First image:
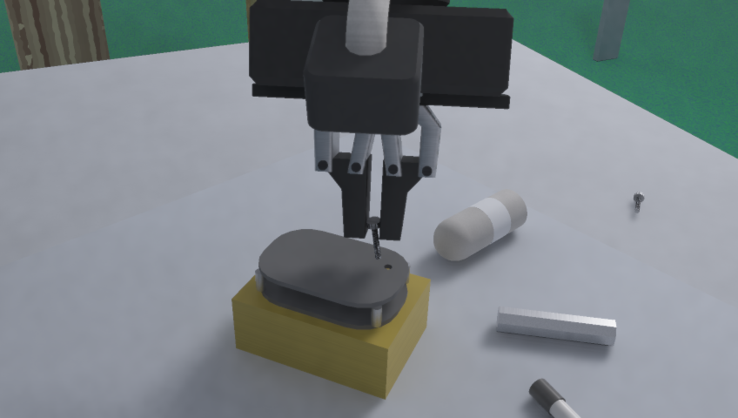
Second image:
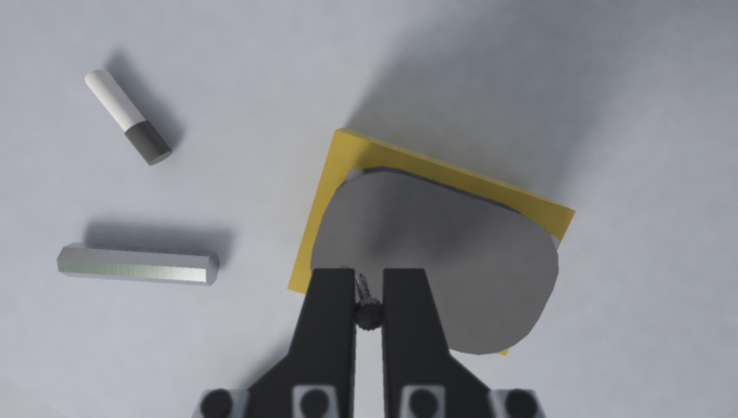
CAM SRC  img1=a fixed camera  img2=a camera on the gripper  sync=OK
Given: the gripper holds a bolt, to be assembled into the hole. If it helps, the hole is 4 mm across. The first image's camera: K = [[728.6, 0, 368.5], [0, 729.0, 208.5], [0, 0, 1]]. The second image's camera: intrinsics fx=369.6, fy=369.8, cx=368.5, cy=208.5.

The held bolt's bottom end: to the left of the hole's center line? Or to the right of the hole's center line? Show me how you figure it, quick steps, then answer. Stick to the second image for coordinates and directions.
Tip at (360, 278), hole at (344, 271)
Gap along the axis ≈ 5.0 mm
Pushed straight in, it lands at (360, 270)
Its miss has a component of 16.2 px to the right
Scale that way ≈ 3.35 px/mm
Offset = 16.2 / 3.35 = 4.8 mm
Answer: Right
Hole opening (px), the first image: (388, 266)
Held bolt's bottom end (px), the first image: (378, 257)
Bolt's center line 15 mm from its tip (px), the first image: (374, 231)
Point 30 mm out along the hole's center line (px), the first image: (390, 214)
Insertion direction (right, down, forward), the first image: [-0.03, 0.85, 0.53]
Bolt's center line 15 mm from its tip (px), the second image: (366, 303)
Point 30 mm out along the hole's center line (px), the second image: (333, 326)
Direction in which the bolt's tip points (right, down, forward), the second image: [-0.13, -0.24, 0.96]
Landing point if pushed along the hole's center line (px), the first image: (377, 266)
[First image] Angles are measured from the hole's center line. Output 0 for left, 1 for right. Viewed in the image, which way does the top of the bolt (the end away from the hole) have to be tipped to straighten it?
1
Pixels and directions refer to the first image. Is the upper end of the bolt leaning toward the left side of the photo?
Yes
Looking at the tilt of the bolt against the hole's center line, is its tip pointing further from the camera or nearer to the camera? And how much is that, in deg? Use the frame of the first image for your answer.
1° nearer
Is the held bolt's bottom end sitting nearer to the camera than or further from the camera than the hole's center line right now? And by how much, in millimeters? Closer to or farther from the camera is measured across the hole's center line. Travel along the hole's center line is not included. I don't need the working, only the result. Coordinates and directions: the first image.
0.1 mm further
